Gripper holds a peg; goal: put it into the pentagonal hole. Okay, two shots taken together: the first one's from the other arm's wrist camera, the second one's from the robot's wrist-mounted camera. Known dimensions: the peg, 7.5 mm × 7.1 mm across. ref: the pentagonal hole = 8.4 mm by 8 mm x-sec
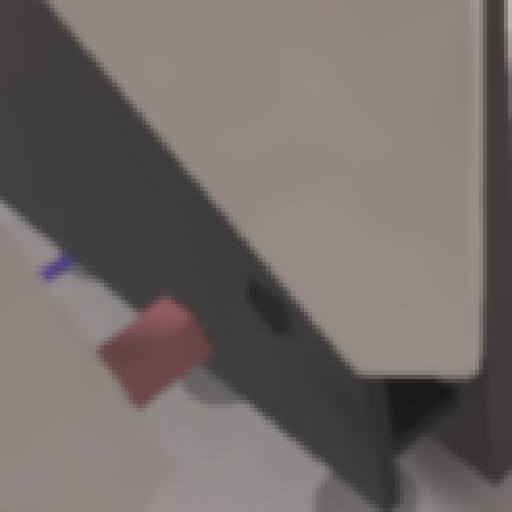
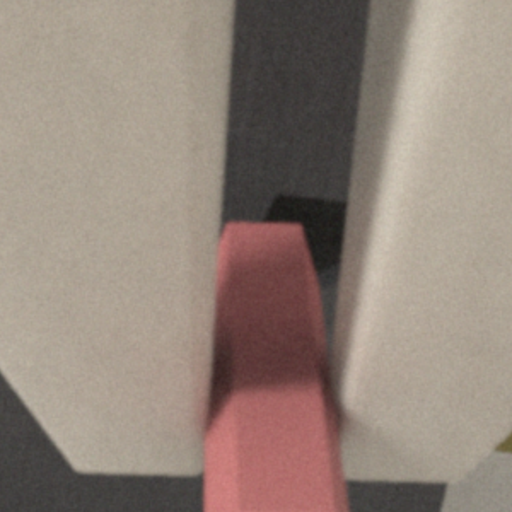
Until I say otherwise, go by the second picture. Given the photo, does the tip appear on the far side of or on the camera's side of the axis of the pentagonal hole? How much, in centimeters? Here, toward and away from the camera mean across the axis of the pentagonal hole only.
0.26 cm to the camera's side

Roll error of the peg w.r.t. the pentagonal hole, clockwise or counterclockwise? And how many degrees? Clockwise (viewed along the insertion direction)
6° counterclockwise

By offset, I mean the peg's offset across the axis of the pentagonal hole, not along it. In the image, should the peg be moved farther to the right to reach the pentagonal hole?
Yes

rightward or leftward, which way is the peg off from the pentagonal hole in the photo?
leftward

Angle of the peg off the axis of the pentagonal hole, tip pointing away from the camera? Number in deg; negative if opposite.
1
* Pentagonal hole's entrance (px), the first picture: (270, 310)
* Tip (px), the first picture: (190, 325)
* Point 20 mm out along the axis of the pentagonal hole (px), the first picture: (121, 432)
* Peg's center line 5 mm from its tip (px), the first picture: (152, 355)
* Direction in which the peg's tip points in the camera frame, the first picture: [0.69, -0.58, 0.44]
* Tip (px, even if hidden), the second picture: (261, 265)
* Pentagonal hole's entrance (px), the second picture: (305, 245)
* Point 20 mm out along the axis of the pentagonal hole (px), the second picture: (322, 395)
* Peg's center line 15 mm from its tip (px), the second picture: (269, 379)
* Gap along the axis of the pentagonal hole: 0.75 cm
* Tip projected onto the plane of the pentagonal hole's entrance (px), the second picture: (258, 215)
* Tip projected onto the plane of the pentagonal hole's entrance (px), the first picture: (245, 282)
